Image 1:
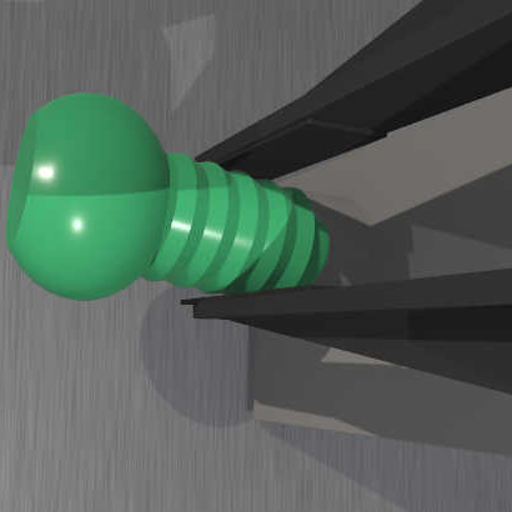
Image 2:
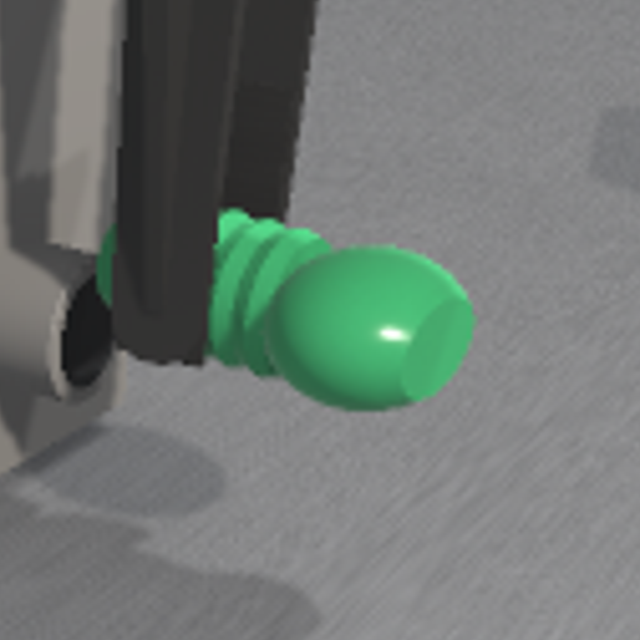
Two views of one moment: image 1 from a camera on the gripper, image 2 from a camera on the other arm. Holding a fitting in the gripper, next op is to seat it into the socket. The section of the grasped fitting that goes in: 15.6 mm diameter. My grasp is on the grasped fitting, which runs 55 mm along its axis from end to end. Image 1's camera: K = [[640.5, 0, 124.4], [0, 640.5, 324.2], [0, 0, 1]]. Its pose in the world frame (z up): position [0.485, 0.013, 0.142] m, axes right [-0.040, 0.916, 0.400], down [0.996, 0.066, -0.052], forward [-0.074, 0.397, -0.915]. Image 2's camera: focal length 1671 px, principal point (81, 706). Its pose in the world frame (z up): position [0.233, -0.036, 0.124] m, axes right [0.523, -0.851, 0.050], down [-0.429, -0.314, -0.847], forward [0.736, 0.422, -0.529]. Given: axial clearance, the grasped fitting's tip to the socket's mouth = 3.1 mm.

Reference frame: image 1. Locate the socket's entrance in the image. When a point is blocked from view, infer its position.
(278, 245)
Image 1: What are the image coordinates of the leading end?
(302, 254)
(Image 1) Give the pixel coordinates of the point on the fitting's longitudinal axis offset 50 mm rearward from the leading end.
(53, 188)
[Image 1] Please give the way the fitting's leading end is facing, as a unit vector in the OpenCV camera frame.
[0.91, 0.17, 0.38]
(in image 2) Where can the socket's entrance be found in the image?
(90, 331)
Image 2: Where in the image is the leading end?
(124, 258)
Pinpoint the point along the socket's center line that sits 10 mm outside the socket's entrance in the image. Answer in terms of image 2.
(144, 345)
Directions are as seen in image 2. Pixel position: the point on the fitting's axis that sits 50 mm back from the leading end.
(405, 339)
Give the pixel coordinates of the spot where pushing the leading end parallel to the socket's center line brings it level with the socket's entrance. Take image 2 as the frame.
(107, 254)
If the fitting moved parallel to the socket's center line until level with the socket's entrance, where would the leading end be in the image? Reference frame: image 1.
(315, 255)
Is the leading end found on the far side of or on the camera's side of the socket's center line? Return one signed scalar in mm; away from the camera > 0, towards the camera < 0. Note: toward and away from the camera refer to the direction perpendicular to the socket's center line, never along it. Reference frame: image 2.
-0.4
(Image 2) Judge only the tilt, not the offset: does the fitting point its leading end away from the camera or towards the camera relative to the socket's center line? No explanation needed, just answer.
Away
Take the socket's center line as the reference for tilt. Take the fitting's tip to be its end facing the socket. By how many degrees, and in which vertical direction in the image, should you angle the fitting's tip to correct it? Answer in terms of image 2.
2.5° down
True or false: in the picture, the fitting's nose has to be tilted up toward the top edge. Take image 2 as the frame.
False
